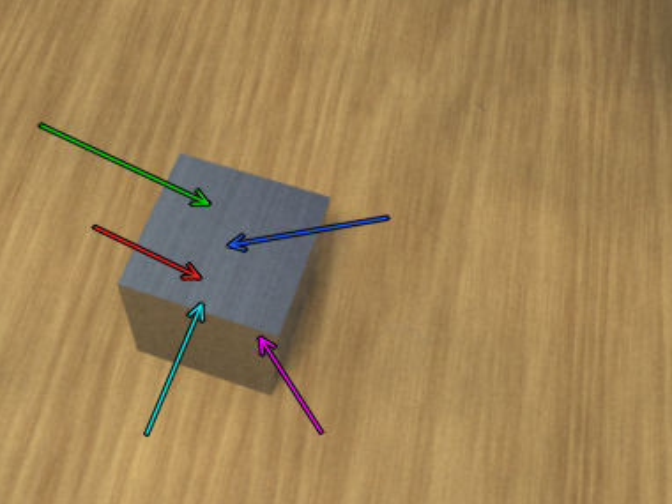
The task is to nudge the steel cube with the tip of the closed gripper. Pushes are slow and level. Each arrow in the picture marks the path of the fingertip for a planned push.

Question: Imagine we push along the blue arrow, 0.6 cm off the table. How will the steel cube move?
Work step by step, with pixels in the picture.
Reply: The push goes from (387, 217) to (229, 245).
In the picture, it goes mostly left.
The center of mass is at (227, 278). Projected to the push's height, it's at (227, 302).
The push's line passes above the center of mass.
Pushing left, above the center of mass, turns it counterclockwise.
Answer: It slides, and turns counterclockwise by about 10° (seen from above).
